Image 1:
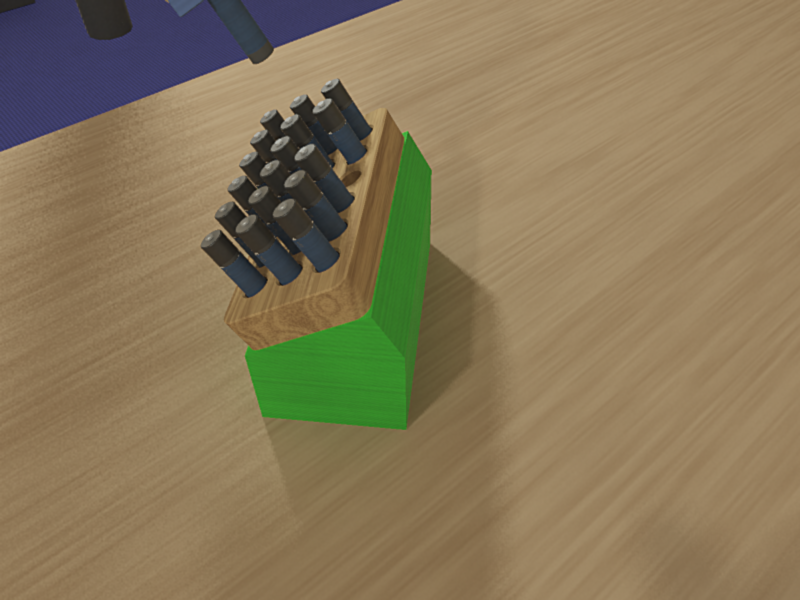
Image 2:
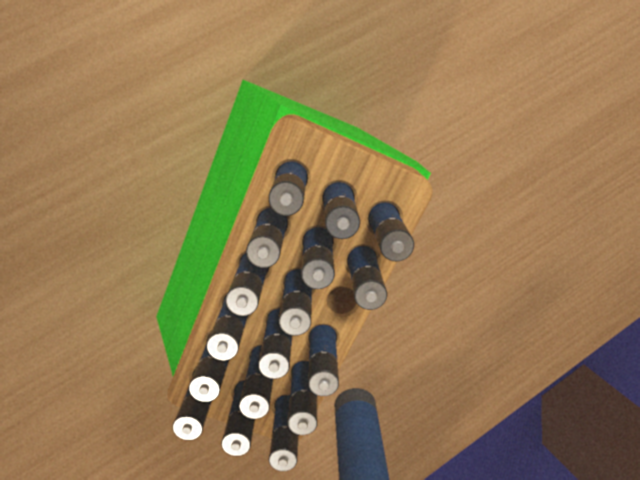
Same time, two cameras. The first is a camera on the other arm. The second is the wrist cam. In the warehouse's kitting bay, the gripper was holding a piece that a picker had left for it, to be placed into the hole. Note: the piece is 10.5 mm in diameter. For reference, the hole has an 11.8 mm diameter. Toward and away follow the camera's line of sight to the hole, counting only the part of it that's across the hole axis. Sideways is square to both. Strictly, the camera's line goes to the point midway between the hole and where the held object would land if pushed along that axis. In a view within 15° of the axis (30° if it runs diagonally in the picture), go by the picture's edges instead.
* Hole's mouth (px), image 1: [349, 177]
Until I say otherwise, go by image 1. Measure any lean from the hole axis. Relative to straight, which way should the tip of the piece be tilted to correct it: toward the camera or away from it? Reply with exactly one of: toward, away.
toward
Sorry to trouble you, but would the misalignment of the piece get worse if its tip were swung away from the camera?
Yes
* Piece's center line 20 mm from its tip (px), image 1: [232, 11]
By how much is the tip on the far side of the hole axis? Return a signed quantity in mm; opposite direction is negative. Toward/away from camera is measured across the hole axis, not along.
3.5
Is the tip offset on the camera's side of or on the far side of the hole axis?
Far side
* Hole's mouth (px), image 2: [342, 301]
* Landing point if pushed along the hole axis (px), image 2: [341, 293]
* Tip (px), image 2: [354, 403]
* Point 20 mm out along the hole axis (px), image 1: [324, 143]
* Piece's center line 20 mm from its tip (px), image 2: [362, 470]
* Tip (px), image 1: [263, 56]
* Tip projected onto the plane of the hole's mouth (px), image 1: [347, 174]
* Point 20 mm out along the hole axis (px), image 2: [345, 328]
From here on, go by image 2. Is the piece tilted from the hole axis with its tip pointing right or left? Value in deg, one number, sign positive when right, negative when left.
0
